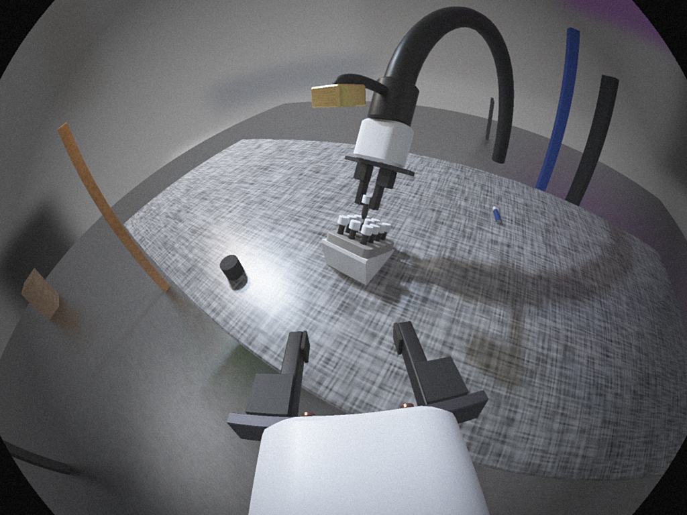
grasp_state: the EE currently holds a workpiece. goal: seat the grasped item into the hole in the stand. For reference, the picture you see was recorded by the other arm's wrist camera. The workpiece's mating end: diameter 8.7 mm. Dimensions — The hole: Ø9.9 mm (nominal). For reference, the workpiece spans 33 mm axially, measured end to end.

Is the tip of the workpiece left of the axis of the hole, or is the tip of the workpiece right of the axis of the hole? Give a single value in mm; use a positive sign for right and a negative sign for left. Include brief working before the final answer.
Leading end at (363, 219), hole at (358, 237)
Gap along the axis ≈ 26.7 mm
Pushed straight in, it lands at (358, 237)
Its miss has a component of 0.4 px left
Scale that way ≈ 0.71 px/mm
Offset = 0.4 / 0.71 = 0.6 mm
So: -0.6
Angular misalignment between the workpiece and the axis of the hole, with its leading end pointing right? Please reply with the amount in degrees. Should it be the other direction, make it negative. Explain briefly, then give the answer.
Leading end at (363, 219)
30 mm back along its center line: (367, 198)
If it were straight, that would be at (368, 198)
The difference has a component of 1.0 px left
At about 0.74 px/mm, that's 1.0 / 0.74 = 1.4 mm
Its rear end leans asin(1.4 / 30) = 3° that way, so its leading end points right
So: 3
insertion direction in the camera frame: [-0.24, 0.90, 0.36]
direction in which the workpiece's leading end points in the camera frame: [-0.20, 0.92, 0.33]
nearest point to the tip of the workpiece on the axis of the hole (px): (363, 219)
